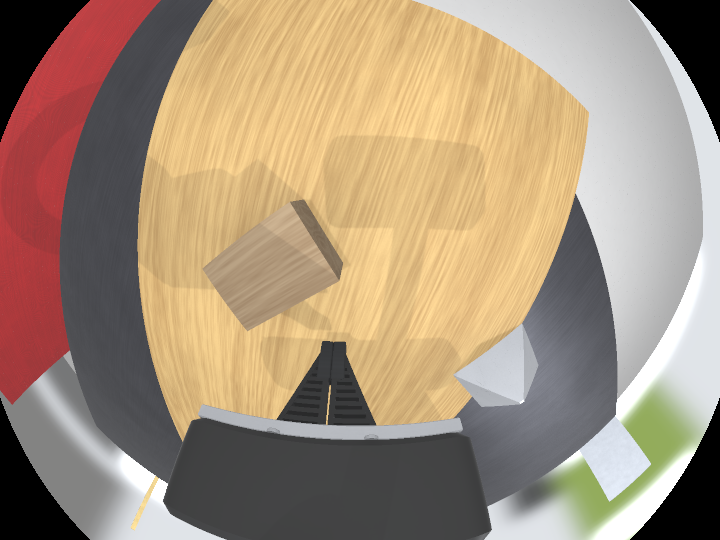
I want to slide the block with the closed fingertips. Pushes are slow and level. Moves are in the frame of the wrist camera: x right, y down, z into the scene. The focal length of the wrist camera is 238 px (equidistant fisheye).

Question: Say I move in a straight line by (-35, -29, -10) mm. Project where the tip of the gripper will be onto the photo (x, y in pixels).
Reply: (261, 291)

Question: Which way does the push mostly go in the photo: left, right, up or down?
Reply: left

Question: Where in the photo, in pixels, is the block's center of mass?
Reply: (272, 265)

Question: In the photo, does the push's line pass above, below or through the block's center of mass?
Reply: Below it

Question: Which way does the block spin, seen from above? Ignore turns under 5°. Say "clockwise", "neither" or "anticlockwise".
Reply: clockwise

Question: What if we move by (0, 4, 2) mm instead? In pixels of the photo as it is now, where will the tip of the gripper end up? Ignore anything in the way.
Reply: (334, 351)

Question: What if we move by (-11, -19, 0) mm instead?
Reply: (313, 310)
